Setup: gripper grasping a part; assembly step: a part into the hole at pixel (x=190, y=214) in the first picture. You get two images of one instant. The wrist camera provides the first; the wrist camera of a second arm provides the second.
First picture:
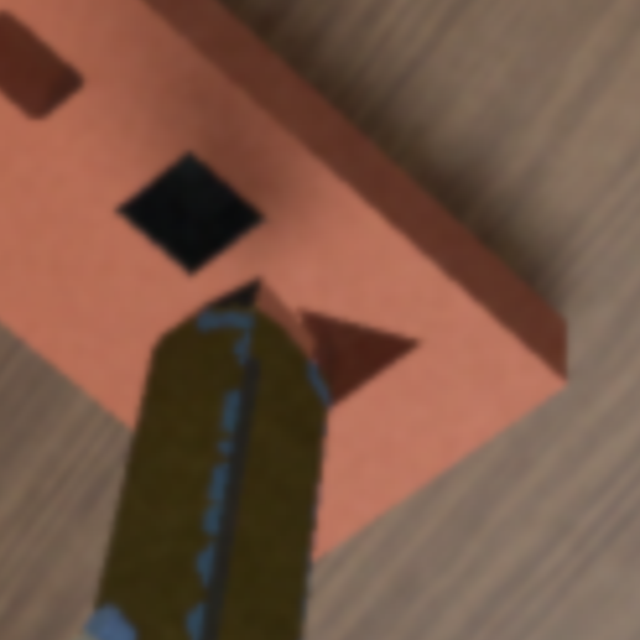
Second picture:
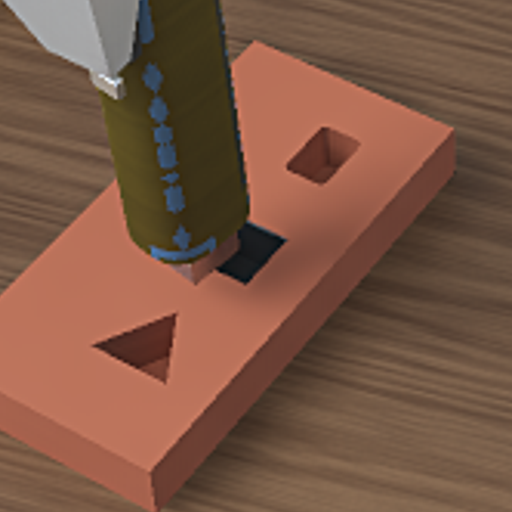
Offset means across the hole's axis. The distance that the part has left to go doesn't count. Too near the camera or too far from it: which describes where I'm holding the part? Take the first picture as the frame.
Too far from it.

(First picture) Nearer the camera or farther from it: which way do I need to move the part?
Nearer the camera.

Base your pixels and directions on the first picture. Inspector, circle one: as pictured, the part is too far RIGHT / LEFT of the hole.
Right

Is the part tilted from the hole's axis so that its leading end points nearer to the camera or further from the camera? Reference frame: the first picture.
nearer

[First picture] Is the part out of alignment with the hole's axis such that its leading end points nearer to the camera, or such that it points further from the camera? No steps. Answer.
nearer

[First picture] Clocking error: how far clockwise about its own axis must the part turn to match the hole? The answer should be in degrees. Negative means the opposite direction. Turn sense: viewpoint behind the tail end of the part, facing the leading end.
-10.1
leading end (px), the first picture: [251, 316]
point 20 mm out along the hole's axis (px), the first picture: [146, 377]
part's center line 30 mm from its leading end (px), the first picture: [201, 612]
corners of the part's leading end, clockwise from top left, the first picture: [198, 307], [260, 275], [303, 325], [242, 356]
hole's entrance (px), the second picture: [237, 247]
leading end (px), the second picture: [196, 258]
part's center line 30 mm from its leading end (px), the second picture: [164, 79]
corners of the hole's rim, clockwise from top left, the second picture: [229, 212], [285, 239], [245, 283], [189, 255]
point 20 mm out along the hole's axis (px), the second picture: [225, 131]
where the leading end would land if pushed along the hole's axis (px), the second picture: [200, 289]
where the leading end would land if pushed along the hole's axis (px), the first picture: [260, 273]
